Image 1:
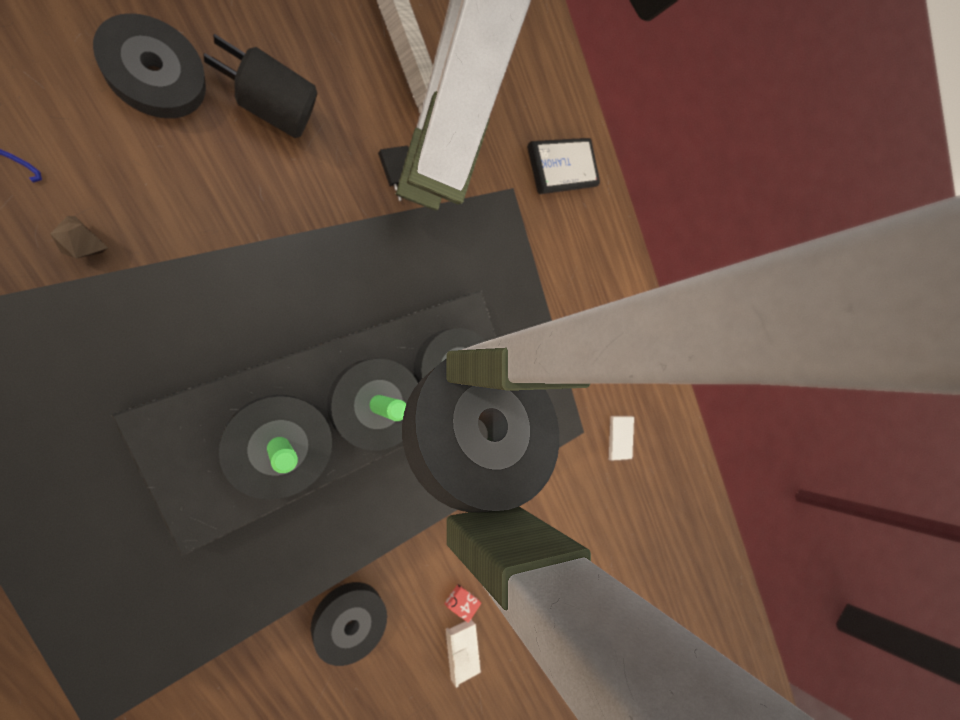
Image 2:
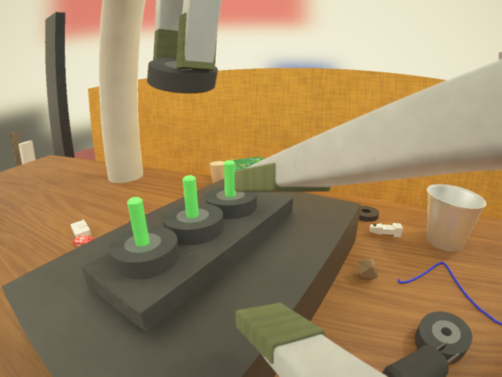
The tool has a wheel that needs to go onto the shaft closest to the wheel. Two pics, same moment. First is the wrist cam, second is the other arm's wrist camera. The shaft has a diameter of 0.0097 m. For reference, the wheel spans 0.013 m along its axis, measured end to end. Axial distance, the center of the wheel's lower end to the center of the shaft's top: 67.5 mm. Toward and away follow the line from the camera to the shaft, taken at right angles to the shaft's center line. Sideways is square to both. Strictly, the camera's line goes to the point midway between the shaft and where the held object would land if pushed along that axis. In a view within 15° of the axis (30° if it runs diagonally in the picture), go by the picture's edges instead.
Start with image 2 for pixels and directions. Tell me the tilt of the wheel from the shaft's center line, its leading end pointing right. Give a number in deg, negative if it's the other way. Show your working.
Leading end at (181, 83)
10 mm back along its center line: (182, 69)
If it were straight, that would be at (180, 68)
The difference has a component of 2.1 px right
At about 1.48 px/mm, that's 2.1 / 1.48 = 1.4 mm
Its back end leans asin(1.4 / 10) = 8° that way, so its leading end points left
So: -8
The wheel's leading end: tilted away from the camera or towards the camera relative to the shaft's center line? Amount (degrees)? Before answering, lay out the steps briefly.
If it were straight, the wheel would be seen about 91° from end-on
It's seen about 74° from end-on
Its back end leans 91 - 74 = 17° towards the camera, so its leading end points away from the camera
So: away, 17°
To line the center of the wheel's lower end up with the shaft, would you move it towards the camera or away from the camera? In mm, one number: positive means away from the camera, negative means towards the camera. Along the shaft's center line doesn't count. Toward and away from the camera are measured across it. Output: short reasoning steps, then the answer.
Image 2: leading end at (181, 83), shaft at (189, 177)
Image 1: leading end at (473, 433), shaft at (398, 410)
Let g be the gap along the axis, d the offset away from image 2's camera, and s the offset to the right in image 2
s ≈ -1.6 mm
In image 2 it looks 64.3 mm out along the axis: 0.96 g + 0.3 d = 64.3
In image 1 it looks -0.5 mm across the axis (down is positive): 1.0 d - 0.06 s = -0.5
Solving: g = 67.2 mm, d = -0.6 mm
So: 0.6
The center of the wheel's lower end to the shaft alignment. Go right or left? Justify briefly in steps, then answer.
Leading end at (181, 83), shaft at (189, 177)
Gap along the axis ≈ 67.5 mm
Pushed straight on, it lands at (186, 177)
Its miss has a component of 2.2 px left
Scale that way ≈ 1.36 px/mm
Offset = 2.2 / 1.36 = 1.6 mm
So: right
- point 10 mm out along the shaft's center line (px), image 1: (406, 413)
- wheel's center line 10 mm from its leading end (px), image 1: (488, 426)
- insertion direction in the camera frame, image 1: [-0.49, 0.00, 0.87]
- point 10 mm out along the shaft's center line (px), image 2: (187, 163)
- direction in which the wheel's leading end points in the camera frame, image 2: [-0.21, 0.79, 0.58]
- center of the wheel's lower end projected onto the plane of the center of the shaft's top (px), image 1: (402, 410)
